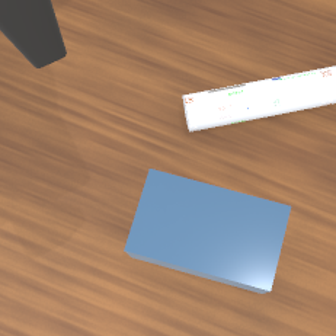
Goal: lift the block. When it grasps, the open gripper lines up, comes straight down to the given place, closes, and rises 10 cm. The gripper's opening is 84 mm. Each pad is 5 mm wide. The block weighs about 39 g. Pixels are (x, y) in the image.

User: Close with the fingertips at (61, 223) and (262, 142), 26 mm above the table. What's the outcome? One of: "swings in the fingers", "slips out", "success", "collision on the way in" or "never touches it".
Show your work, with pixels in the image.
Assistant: Way in: clear.
Between the pads: nothing. They close 5 mm short of it.
Answer: never touches it
